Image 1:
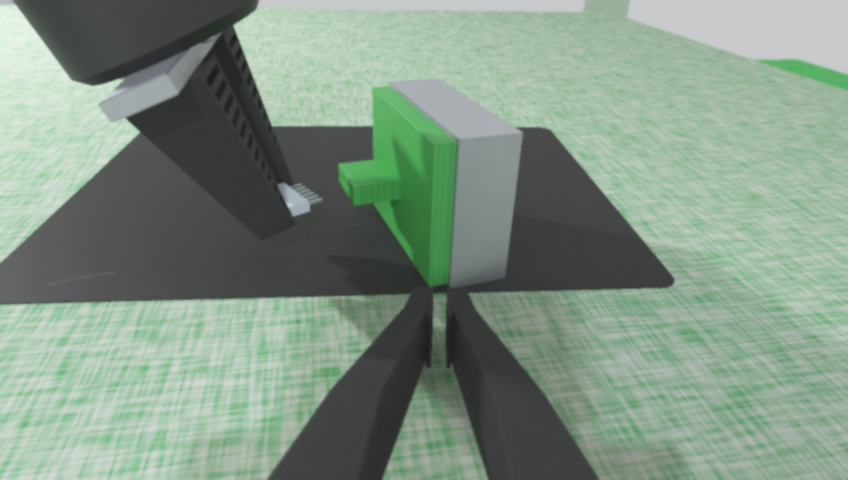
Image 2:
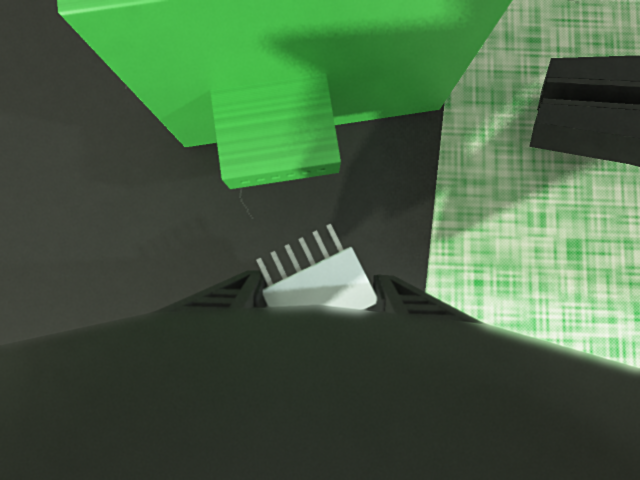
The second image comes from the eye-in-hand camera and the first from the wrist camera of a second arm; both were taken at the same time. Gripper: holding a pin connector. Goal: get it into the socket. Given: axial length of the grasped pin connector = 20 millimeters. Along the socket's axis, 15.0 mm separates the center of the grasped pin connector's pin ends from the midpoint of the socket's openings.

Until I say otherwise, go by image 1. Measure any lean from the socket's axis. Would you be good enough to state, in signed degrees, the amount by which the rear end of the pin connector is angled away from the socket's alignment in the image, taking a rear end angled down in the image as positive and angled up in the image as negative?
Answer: +9°
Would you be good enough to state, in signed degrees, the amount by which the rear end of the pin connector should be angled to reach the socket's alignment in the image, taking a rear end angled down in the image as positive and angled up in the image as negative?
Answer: -9°
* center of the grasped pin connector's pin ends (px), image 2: (293, 241)
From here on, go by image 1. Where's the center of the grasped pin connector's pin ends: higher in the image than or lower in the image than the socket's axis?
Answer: lower
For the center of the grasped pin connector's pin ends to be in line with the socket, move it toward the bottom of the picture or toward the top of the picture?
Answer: up
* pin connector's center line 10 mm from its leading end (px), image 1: (289, 198)
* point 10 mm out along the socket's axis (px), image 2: (289, 219)
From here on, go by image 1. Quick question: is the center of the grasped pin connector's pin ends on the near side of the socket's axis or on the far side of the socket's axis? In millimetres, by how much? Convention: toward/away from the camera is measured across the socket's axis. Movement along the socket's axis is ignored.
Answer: far side, 0.6 mm
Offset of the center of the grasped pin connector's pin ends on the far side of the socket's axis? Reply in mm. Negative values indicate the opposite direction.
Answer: +0.6
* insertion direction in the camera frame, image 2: [-0.15, -0.98, 0.12]
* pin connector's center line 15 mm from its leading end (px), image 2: (322, 302)
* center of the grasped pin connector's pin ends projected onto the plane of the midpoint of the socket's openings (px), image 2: (284, 177)
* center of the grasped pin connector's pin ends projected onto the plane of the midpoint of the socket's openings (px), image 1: (346, 187)
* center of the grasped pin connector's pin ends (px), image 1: (311, 192)
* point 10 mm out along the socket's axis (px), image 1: (322, 186)
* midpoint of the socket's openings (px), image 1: (345, 184)
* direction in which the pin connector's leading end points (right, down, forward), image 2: [-0.44, -0.90, 0.08]
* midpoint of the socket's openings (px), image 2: (283, 176)
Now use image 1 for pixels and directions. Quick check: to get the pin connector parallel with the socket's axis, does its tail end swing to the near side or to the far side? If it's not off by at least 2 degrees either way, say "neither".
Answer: far side
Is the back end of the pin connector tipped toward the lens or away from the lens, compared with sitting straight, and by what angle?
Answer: Toward the lens, 15°
